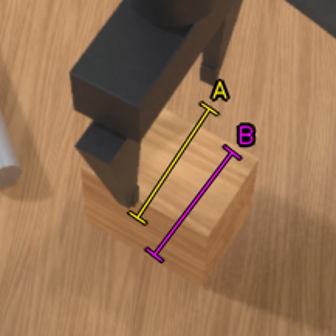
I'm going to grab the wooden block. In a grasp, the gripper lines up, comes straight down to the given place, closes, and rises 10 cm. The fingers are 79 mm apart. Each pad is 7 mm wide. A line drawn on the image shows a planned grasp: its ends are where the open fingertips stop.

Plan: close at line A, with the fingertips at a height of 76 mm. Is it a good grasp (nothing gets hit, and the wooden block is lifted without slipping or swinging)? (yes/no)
no
